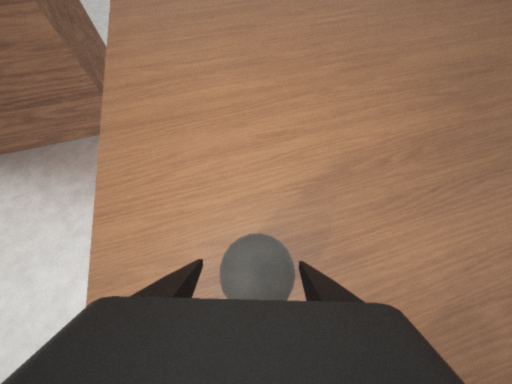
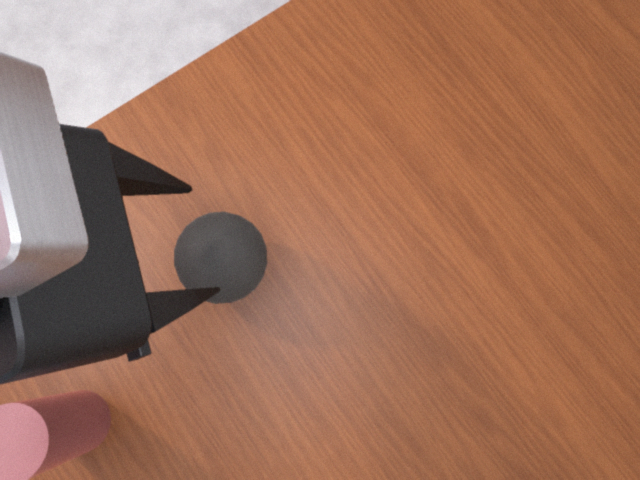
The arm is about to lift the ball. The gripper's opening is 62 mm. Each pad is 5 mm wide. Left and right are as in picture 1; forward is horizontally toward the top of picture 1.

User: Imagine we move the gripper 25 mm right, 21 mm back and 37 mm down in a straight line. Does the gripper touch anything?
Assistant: Yes.
